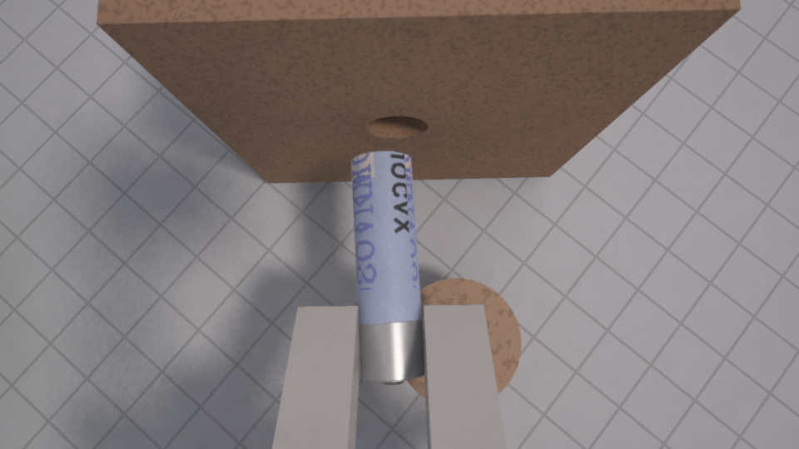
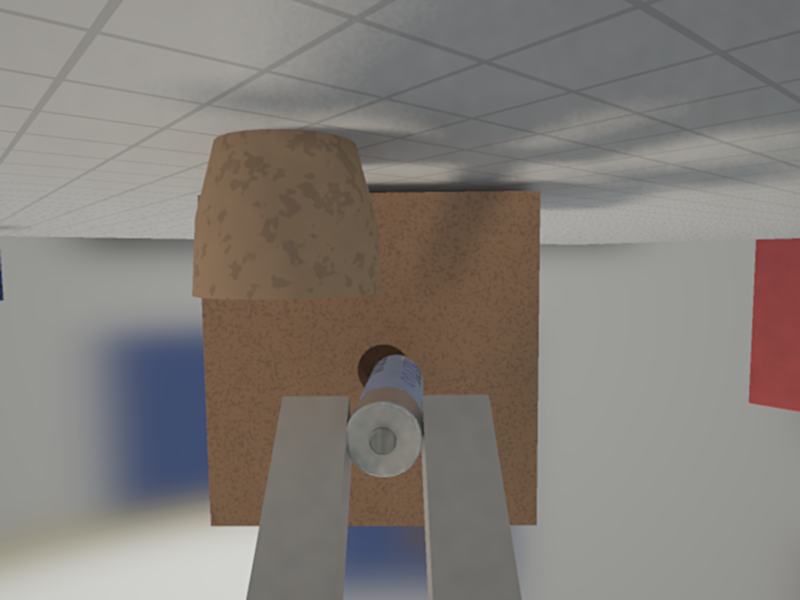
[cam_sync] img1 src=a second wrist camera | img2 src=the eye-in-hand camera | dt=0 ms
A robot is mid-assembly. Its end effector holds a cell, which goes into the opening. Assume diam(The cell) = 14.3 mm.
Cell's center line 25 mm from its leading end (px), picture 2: x=391, y=404
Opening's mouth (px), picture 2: x=383, y=370
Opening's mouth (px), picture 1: x=396, y=127
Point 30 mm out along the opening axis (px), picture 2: x=379, y=396
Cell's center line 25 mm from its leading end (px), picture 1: x=386, y=264
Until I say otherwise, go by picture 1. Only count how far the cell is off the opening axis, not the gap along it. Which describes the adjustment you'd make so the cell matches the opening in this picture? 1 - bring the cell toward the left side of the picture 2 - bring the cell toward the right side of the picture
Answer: 2
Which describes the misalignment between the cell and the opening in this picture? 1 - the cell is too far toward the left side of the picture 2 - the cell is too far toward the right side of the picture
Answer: 1
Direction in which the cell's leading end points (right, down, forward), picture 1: [-0.06, -0.99, 0.16]
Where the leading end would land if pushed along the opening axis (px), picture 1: x=380, y=126
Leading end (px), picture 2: x=396, y=380
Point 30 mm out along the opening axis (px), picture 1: x=399, y=251
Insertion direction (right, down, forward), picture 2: [0.01, -0.09, 1.00]
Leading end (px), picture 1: x=381, y=159
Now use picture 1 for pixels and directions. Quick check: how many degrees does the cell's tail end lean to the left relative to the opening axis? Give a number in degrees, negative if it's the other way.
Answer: -2
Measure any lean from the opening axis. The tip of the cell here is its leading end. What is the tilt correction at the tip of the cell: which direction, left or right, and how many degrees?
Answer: Right, 2°
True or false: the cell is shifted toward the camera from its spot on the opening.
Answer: True
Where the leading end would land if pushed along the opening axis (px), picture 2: x=397, y=374
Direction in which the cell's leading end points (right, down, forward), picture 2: [0.05, -0.08, 1.00]
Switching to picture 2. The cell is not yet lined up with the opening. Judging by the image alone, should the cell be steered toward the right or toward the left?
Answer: Toward the left
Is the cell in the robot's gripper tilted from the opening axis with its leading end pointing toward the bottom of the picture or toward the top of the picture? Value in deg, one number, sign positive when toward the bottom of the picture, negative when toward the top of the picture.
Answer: 0
